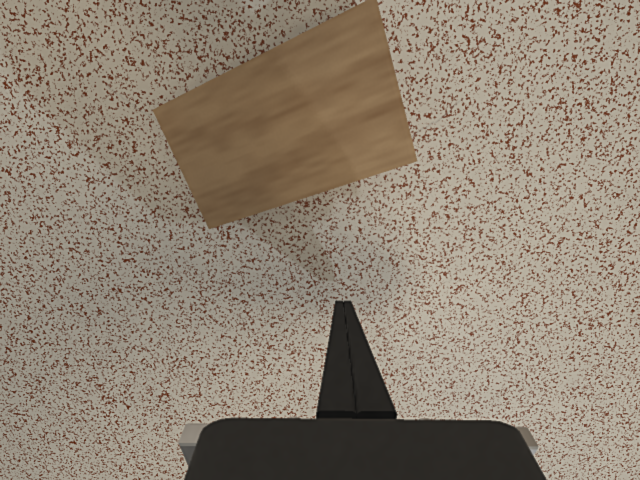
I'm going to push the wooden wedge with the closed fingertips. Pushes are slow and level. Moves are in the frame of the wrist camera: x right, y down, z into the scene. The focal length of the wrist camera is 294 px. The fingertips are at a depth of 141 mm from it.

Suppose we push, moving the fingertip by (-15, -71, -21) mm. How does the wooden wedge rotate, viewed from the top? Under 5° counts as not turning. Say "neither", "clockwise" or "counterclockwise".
neither

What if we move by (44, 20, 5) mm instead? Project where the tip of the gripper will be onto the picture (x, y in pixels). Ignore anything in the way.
(430, 342)

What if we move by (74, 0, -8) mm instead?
(507, 309)

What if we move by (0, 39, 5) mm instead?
(342, 380)
